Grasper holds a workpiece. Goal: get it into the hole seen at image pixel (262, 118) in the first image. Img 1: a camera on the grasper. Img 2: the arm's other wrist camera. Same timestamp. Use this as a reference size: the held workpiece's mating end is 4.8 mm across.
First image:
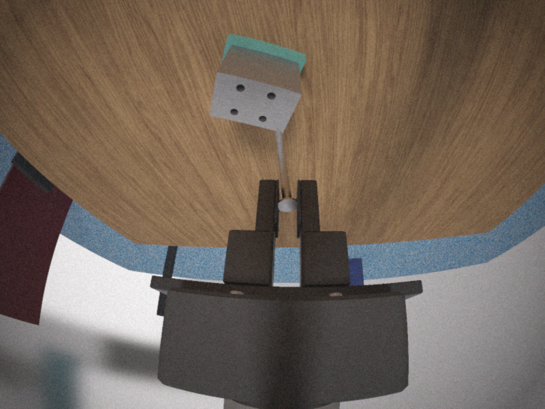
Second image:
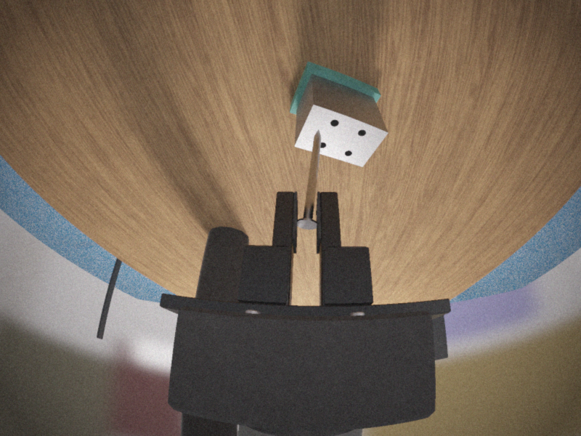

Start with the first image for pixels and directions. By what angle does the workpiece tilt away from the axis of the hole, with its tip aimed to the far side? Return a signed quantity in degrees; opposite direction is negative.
+7

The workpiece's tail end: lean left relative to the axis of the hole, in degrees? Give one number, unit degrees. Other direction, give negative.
-5

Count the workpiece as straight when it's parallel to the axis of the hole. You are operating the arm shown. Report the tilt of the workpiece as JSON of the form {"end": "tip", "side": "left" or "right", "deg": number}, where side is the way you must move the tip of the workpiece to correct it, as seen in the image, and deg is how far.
{"end": "tip", "side": "right", "deg": 5}
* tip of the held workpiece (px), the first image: (277, 128)
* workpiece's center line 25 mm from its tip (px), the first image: (281, 151)
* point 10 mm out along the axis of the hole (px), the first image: (261, 127)
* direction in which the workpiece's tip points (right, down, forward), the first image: [-0.06, -0.80, 0.60]
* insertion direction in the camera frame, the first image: [0.04, -0.86, 0.50]
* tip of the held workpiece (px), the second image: (318, 129)
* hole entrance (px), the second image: (334, 123)
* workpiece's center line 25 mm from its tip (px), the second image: (315, 159)
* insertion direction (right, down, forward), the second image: [0.05, -0.84, 0.54]
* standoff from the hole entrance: 9.3 mm
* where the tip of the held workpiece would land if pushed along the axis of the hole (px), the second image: (317, 121)
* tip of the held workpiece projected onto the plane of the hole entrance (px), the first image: (278, 119)
